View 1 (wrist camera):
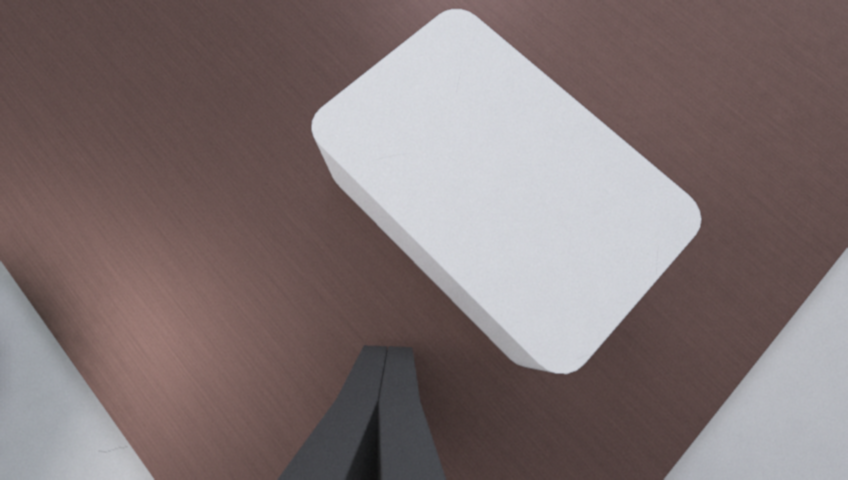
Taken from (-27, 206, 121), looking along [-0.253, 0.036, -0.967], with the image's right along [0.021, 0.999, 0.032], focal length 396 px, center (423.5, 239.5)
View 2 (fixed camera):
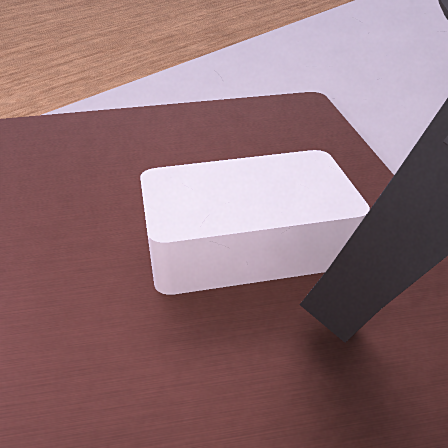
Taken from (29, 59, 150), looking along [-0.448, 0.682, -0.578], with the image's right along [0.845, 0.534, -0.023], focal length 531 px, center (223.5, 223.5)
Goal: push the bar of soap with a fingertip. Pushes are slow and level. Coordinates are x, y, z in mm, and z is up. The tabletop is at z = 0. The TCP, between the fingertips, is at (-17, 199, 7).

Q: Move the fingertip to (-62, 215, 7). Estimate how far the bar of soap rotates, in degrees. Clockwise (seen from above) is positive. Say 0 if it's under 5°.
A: 14

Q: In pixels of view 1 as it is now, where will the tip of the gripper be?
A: (439, 223)
